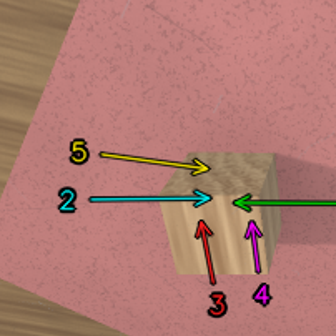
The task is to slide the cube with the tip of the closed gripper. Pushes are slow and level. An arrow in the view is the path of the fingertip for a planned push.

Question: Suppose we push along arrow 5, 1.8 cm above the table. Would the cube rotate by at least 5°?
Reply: Yes

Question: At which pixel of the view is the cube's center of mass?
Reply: (227, 211)

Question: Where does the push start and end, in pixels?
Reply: From (101, 154) to (207, 168)
